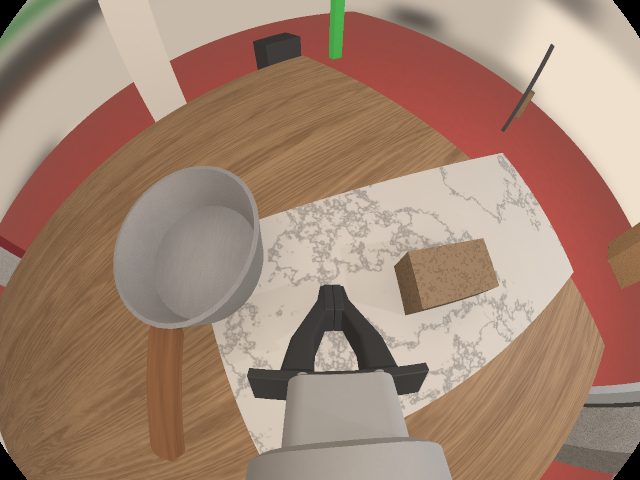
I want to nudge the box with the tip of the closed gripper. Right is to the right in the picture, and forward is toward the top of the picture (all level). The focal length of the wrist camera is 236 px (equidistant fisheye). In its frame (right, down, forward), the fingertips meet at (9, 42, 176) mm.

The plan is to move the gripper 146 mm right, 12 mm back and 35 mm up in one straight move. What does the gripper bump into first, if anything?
The box
